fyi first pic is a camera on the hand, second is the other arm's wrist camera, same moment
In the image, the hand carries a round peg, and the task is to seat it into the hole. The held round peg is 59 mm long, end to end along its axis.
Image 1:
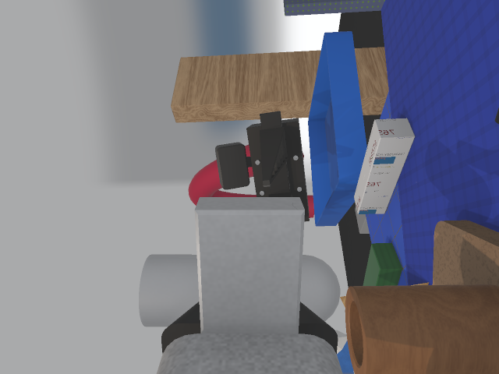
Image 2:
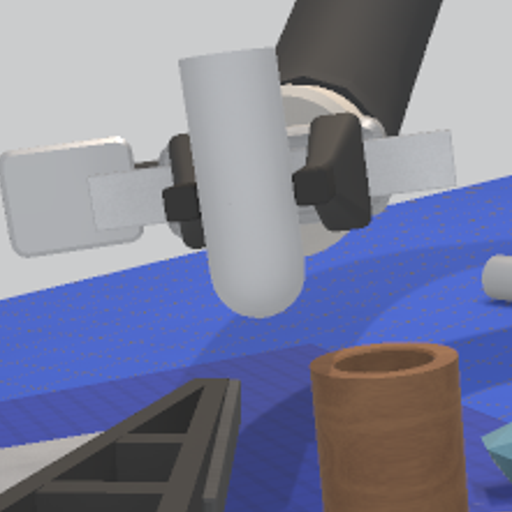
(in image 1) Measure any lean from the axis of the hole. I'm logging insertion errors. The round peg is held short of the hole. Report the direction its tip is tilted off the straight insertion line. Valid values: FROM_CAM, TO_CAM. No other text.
FROM_CAM

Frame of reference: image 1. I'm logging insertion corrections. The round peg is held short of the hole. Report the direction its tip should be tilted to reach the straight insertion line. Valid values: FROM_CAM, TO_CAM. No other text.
TO_CAM

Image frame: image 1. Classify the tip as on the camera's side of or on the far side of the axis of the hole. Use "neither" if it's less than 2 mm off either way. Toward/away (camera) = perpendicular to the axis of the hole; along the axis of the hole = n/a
camera's side

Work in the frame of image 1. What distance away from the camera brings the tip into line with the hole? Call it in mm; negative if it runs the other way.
26.5

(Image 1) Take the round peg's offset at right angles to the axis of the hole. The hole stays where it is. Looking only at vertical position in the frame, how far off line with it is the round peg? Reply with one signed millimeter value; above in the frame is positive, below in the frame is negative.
+13.6 mm
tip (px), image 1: (338, 289)
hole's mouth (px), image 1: (354, 332)
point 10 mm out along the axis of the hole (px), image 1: (327, 332)
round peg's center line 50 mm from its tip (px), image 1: (178, 289)
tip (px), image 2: (264, 316)
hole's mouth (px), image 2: (383, 359)
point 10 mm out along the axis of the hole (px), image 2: (380, 315)
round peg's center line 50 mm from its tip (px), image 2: (232, 96)
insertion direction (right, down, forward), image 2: [0.08, 0.97, 0.24]
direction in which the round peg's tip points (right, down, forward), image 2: [0.13, 0.97, 0.20]
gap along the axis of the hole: 9.1 mm
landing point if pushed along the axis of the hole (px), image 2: (268, 354)
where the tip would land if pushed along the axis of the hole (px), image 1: (368, 289)

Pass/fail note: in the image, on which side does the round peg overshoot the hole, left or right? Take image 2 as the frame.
Left

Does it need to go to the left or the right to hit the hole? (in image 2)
right
